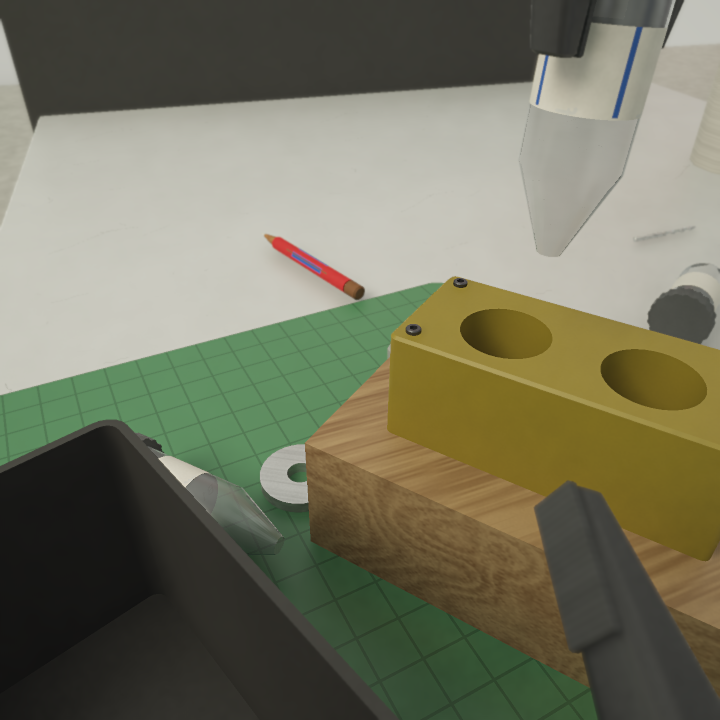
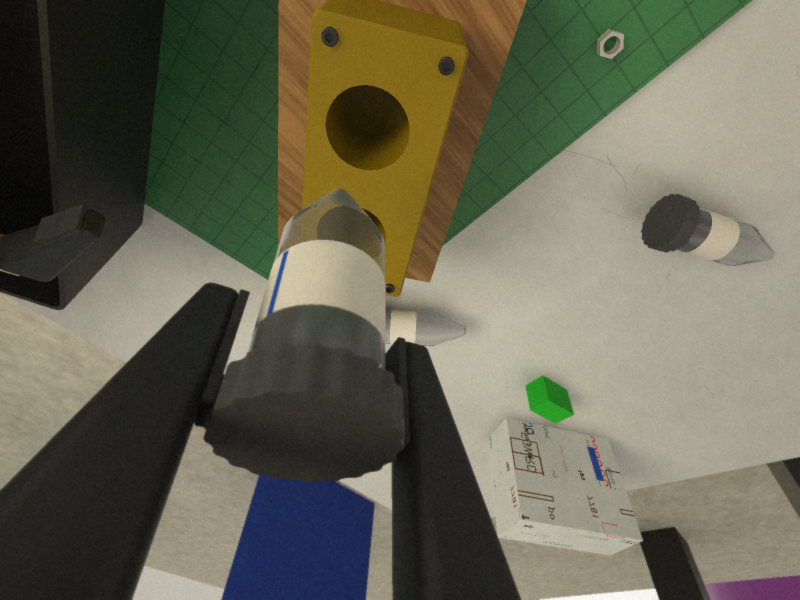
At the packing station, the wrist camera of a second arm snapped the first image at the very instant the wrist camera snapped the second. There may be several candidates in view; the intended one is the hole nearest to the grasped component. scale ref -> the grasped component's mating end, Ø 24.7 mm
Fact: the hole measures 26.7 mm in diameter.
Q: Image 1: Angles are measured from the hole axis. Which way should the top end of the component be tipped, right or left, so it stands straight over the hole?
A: It should be tipped left.

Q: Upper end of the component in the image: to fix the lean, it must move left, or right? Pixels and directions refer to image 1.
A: left

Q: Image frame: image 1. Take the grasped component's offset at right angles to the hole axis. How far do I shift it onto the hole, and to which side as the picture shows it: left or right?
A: 7.4 mm to the left

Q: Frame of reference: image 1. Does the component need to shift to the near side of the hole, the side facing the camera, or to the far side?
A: far

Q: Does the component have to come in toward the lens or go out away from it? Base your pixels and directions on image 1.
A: out

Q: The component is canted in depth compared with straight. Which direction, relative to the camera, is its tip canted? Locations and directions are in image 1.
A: Toward the camera

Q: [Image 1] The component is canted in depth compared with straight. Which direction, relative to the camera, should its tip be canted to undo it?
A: Away from the camera
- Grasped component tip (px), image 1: (548, 252)
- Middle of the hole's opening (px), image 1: (505, 332)
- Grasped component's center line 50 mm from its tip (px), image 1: (602, 35)
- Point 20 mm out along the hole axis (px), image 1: (516, 271)
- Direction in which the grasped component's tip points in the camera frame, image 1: [-0.07, 0.84, 0.54]
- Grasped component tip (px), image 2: (340, 198)
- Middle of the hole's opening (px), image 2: (367, 130)
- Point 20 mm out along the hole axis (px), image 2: (359, 157)
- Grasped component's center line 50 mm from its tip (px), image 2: (321, 337)
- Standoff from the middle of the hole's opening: 29.4 mm
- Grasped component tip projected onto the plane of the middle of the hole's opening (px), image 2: (354, 153)
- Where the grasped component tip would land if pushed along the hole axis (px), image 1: (529, 346)
